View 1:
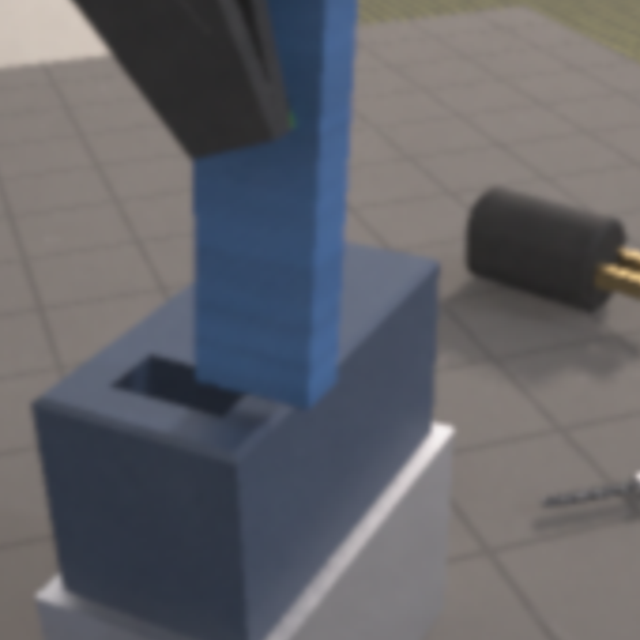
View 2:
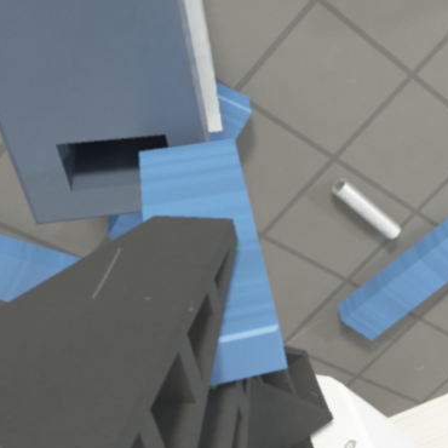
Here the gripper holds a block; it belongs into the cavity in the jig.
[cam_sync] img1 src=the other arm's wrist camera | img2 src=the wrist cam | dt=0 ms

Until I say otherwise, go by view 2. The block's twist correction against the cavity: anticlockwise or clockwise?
The twist correction is clockwise.

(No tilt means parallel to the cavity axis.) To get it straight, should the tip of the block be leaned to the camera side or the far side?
Lean it 4° to the camera side.

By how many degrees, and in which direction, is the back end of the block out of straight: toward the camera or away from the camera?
4°, toward the camera
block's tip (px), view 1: (265, 383)
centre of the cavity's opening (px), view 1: (184, 384)
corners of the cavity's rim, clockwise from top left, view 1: (108, 386), (150, 353), (260, 382), (221, 418)
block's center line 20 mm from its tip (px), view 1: (268, 247)
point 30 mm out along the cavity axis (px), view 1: (166, 185)
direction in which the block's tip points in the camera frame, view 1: [-0.03, 0.85, 0.52]
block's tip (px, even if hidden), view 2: (192, 163)
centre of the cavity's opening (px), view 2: (118, 162)
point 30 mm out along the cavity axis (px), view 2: (115, 258)
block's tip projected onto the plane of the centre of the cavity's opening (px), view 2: (191, 154)
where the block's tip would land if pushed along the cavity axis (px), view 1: (266, 405)

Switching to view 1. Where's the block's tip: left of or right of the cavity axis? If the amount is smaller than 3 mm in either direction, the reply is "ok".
right

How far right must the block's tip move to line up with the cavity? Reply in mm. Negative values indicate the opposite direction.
-11.4
